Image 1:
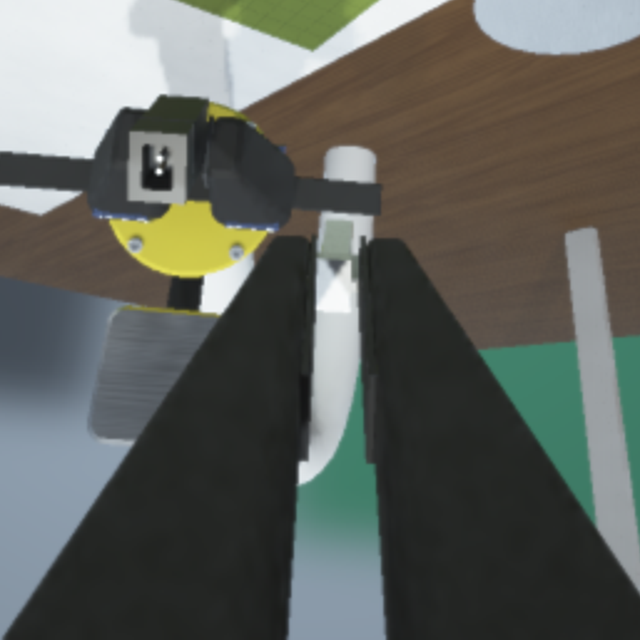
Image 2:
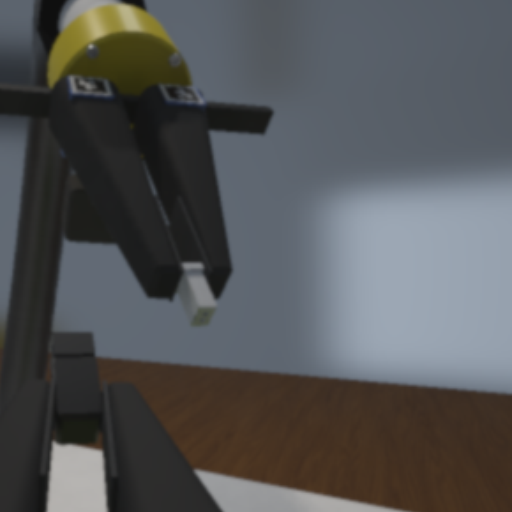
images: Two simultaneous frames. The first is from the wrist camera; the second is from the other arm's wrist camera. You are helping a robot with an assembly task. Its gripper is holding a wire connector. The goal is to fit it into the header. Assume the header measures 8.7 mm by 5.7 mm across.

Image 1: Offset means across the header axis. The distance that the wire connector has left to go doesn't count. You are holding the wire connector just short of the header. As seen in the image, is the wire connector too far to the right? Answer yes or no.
Yes
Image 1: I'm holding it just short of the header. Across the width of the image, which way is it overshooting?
To the right.
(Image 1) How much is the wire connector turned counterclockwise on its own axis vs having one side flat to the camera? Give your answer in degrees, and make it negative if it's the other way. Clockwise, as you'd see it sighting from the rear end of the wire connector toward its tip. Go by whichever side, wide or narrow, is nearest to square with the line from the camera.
5
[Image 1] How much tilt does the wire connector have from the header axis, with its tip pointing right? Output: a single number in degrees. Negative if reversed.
3
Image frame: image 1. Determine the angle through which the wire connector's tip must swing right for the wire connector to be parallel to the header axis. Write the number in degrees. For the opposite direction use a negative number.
-3
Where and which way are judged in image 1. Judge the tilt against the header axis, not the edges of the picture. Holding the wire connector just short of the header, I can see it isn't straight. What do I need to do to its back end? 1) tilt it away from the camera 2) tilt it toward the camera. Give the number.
2
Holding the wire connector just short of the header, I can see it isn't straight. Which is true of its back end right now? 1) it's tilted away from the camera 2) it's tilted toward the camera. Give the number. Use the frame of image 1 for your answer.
1
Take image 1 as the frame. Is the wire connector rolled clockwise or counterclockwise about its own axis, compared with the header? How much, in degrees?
3 deg counterclockwise
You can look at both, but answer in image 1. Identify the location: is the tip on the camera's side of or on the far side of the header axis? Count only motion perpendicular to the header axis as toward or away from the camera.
far side
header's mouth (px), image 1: [157, 168]
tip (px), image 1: [339, 239]
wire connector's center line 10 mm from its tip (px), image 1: [335, 269]
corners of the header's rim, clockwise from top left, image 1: [141, 143], [174, 146], [172, 191], [140, 189]
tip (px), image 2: [203, 317]
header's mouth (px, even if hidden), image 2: [70, 348]
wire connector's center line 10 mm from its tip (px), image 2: [191, 287]
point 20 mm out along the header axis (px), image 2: [65, 292]
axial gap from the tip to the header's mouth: 0.5 mm
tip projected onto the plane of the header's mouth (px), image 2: [204, 318]
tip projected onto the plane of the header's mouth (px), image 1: [339, 237]
